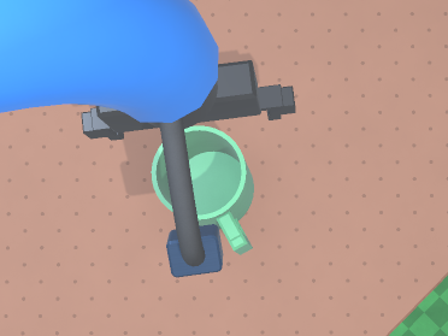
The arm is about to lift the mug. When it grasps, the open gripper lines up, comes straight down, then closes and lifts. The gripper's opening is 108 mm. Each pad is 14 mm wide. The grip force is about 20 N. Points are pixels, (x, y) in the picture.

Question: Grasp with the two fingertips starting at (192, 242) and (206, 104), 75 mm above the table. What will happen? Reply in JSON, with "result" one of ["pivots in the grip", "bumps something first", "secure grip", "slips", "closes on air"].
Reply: {"result": "secure grip"}
